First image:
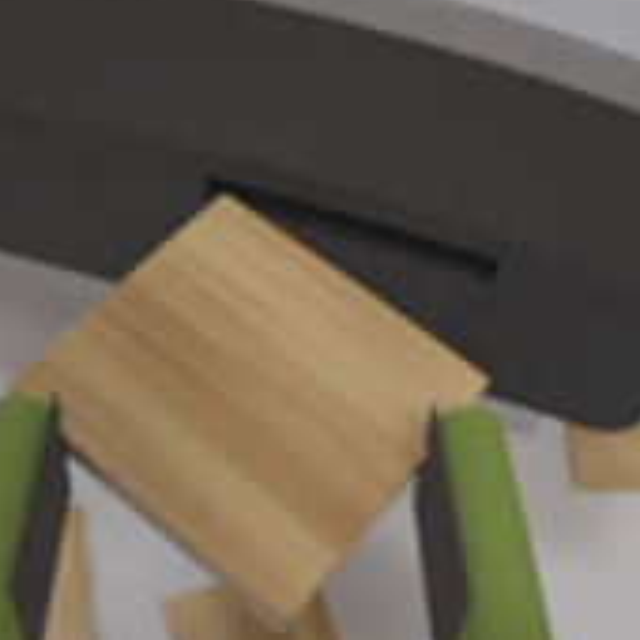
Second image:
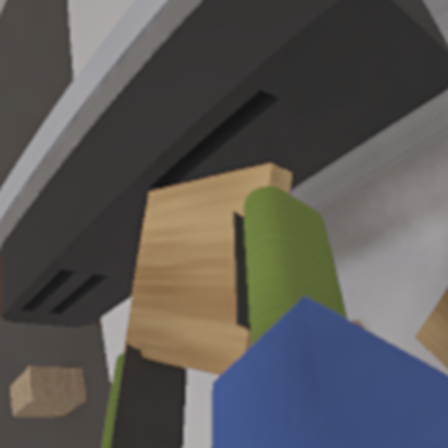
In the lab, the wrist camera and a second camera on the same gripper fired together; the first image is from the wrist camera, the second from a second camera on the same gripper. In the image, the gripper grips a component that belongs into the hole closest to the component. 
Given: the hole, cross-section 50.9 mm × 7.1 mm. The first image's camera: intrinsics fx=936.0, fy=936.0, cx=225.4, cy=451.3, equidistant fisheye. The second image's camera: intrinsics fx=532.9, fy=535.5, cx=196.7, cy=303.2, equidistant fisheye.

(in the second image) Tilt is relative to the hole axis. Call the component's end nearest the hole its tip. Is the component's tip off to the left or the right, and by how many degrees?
The right, 18°
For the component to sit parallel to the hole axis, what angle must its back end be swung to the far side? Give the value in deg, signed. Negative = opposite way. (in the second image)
-13
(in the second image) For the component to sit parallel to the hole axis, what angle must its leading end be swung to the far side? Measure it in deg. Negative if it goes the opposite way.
13
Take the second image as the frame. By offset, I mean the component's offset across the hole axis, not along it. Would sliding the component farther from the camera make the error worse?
No
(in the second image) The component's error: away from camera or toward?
Toward the camera.
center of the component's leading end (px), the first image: (348, 293)
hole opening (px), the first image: (350, 227)
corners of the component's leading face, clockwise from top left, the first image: (224, 194), (488, 379), (476, 401), (223, 220)
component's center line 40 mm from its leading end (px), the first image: (171, 471)
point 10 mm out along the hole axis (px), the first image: (334, 274)
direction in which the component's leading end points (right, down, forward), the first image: [0.65, -0.67, 0.35]
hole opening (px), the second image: (208, 145)
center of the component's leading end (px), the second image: (211, 182)
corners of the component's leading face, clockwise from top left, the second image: (149, 192), (271, 163), (291, 172), (168, 198)
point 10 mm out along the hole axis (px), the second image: (214, 175)
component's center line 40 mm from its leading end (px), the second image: (187, 337)
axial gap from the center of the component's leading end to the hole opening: 15.8 mm
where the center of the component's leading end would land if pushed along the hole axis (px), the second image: (203, 134)
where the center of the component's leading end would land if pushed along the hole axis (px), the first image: (373, 216)
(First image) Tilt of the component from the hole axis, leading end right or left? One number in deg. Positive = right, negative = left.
22
